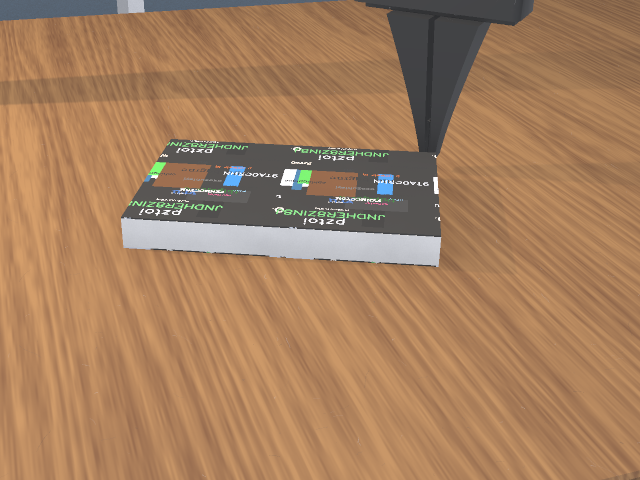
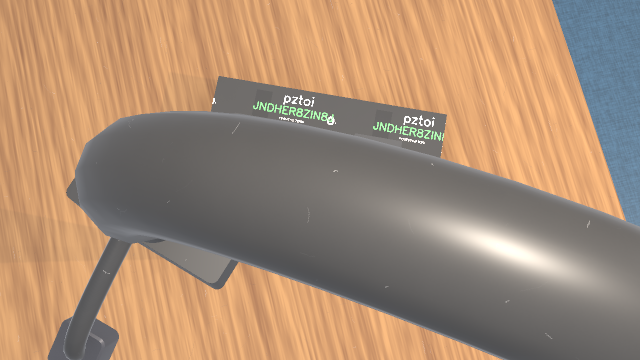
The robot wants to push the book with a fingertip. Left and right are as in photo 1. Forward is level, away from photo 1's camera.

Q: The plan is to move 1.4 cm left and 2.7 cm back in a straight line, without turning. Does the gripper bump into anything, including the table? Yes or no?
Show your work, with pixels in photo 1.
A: Path of the gripper's tip: (429, 156) to (415, 170)
Height above the table: 1.1 cm to 1.1 cm
After 1.0 cm, a finger hits the book at (431, 152).
Answer: Yes
